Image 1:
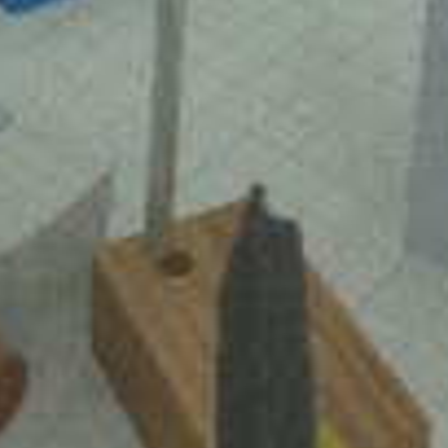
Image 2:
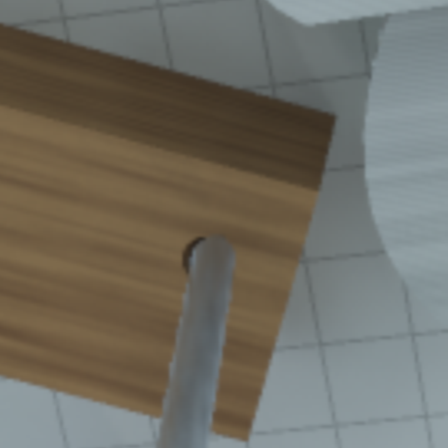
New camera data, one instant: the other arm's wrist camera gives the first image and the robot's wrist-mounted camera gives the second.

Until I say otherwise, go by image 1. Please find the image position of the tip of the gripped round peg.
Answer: [156, 258]
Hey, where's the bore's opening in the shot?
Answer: [175, 264]
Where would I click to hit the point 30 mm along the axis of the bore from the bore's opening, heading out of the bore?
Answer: [179, 114]
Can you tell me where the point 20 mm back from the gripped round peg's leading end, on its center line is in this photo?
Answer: [163, 150]
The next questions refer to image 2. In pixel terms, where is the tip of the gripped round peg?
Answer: [216, 244]
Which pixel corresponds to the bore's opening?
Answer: [209, 261]
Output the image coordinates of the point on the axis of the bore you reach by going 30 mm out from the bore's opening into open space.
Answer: [161, 401]
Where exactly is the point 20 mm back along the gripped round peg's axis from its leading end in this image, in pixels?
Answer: [198, 349]
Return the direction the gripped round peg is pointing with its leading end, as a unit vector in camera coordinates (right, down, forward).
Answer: [0.01, -0.41, 0.91]
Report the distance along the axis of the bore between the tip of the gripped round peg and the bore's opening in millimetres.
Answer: 2.2 mm
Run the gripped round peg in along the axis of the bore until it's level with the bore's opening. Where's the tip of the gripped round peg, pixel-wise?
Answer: [219, 235]
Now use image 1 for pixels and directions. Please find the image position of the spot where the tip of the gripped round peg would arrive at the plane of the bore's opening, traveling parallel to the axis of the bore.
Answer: [156, 268]
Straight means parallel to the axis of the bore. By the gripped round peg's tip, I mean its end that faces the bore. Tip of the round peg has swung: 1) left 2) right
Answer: 1
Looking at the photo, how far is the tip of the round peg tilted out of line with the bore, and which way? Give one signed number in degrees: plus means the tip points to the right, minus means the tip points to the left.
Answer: -2°
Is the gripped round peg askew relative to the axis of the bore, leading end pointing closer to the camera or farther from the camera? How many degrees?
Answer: 6° closer
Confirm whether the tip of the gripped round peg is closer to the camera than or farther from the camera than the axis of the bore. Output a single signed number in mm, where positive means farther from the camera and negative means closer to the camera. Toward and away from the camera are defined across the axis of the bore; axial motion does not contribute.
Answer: -1.1
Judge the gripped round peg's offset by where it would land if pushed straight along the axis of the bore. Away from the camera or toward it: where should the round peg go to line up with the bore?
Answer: Away from it
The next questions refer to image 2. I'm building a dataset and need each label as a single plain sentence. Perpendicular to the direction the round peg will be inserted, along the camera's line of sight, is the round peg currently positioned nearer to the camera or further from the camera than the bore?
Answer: It is positioned nearer to the camera.
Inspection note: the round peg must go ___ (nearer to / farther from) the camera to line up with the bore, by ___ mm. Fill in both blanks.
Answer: Farther from, 3.3 mm
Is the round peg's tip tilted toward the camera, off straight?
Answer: Yes.
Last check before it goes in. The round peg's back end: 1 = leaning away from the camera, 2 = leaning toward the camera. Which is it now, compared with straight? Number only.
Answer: 1
